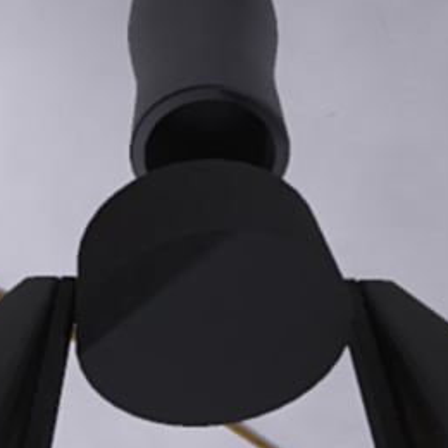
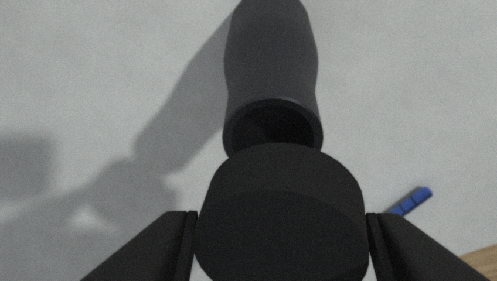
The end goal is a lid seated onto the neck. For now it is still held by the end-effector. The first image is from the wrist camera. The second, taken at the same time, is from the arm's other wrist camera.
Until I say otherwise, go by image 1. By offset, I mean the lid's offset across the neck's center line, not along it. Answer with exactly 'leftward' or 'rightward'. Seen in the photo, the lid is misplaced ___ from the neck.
leftward

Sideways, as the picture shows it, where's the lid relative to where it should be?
Too far left

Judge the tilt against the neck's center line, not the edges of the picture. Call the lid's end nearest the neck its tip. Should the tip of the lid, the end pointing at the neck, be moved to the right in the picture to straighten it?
Yes

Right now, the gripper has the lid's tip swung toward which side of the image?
Left
